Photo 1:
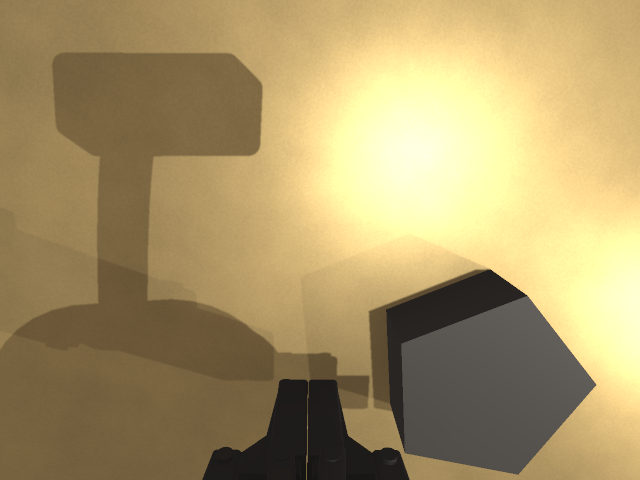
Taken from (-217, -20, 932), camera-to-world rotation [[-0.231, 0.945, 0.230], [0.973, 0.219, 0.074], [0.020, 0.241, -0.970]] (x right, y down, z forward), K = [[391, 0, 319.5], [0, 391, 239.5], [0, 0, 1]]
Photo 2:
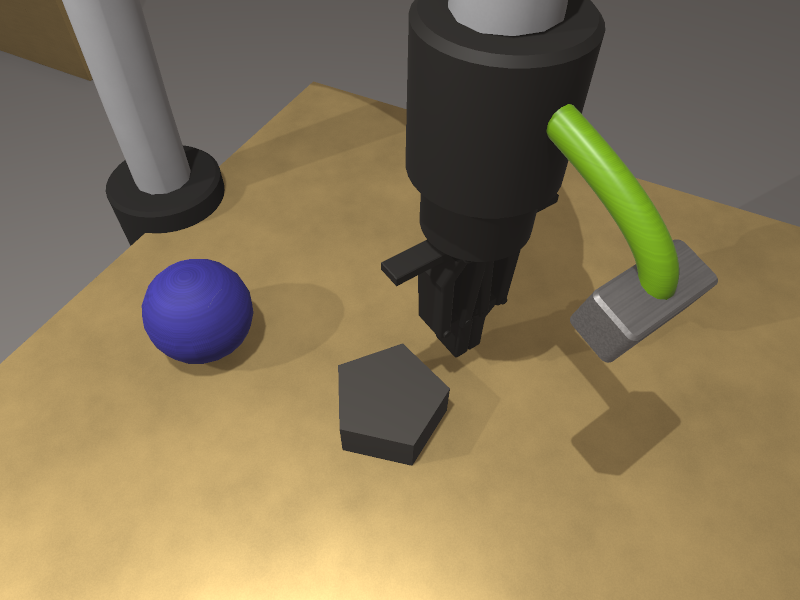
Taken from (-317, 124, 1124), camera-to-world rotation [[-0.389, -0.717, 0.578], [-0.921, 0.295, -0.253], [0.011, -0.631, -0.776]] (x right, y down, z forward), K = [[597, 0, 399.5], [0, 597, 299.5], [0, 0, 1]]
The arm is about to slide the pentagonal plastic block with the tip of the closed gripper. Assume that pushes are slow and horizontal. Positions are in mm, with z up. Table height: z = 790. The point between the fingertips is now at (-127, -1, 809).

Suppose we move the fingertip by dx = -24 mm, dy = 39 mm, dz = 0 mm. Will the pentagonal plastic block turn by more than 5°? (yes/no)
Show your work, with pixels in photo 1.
The push goes from (307, 405) to (429, 368).
In photo 1, it goes mostly right.
The center of mass is at (473, 371). Projected to the push's height, it's at (479, 379).
The push's line passes above the center of mass.
Pushing right, above the center of mass, turns it clockwise.
Answer: yes

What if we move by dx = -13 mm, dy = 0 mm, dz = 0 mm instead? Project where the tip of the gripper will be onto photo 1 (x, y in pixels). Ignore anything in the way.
(315, 374)

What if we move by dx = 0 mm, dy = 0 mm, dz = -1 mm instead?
(307, 403)

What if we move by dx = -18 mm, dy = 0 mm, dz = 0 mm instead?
(319, 361)
